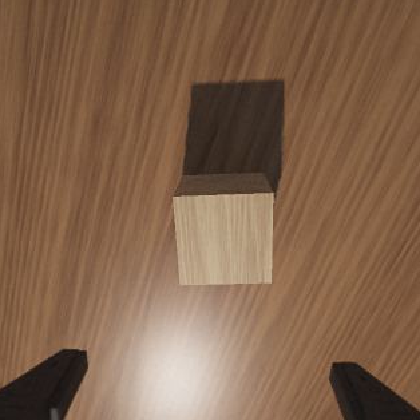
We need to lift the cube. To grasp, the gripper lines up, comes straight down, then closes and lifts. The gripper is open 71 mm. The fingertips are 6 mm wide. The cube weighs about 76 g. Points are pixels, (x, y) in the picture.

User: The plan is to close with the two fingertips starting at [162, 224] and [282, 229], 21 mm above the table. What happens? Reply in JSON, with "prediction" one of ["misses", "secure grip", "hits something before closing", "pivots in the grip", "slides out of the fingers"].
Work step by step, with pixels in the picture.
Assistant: Way in: clear.
The fingers overlap it by 29 mm from their tips.
Width at the pads: 50 mm
Once gripped, the pads press on it about 5° from head-on.
Weight: about 76 g
Center of mass: [223, 225], 3 mm horizontally from the middle of where it's gripped
The pads can hold that.
Answer: {"prediction": "secure grip"}
